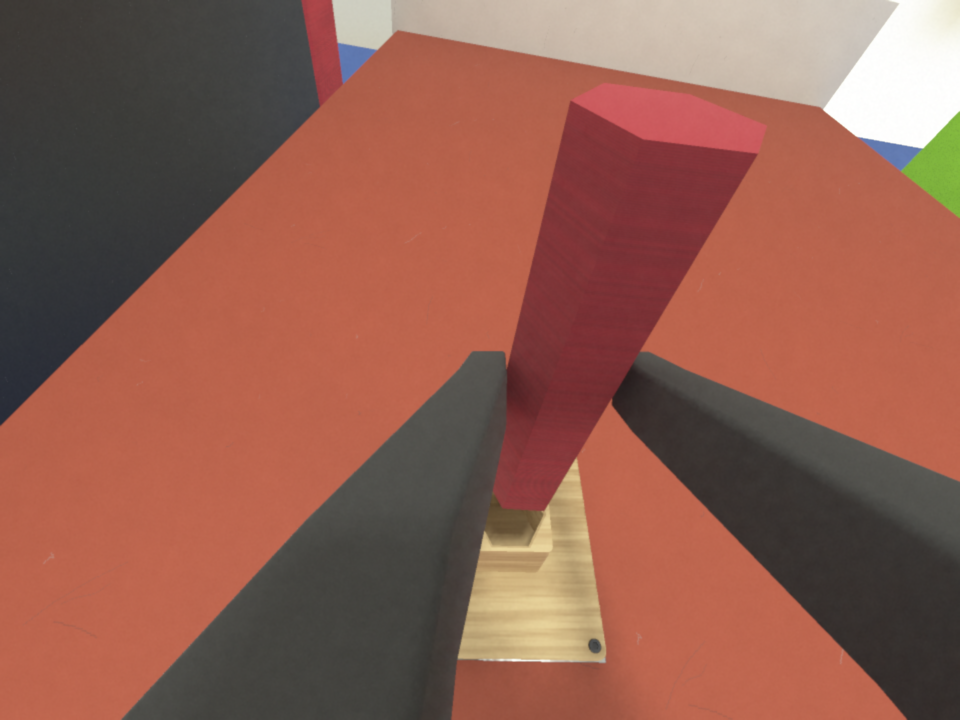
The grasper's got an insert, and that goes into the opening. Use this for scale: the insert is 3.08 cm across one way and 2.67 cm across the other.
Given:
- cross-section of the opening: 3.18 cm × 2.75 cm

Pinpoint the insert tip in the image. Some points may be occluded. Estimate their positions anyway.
x=521, y=475
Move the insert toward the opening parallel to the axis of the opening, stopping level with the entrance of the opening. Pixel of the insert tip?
x=513, y=508
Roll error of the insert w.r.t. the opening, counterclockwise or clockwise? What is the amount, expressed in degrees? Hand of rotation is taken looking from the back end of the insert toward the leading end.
1.0° clockwise
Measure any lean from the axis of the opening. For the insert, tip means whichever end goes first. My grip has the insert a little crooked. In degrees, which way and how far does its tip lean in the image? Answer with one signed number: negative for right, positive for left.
3.9°
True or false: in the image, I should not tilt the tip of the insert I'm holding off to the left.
True
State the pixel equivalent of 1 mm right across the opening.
2.2
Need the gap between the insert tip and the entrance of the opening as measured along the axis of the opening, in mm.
39
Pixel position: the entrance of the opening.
x=509, y=513
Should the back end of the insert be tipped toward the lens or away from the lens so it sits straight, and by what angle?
Toward the lens, 4.3°
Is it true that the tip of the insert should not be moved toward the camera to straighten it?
Yes
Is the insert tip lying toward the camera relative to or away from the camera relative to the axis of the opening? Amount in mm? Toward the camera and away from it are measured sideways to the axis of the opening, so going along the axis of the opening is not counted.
2 mm away
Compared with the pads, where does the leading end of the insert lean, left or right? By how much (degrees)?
7.5° left
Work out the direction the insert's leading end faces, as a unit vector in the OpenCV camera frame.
[-0.10, 0.66, 0.74]
